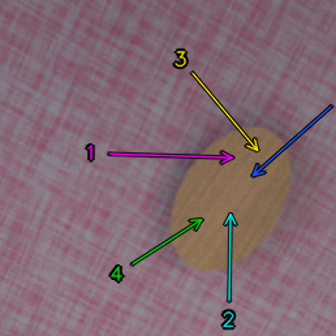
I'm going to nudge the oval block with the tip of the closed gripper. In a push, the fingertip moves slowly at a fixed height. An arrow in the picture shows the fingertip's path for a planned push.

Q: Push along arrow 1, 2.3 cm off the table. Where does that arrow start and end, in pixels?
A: From (109, 153) to (232, 157)

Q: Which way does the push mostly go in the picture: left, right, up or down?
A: right

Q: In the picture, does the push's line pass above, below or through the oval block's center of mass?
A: Above it

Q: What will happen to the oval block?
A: It slides, and turns clockwise by about 30° (seen from above).
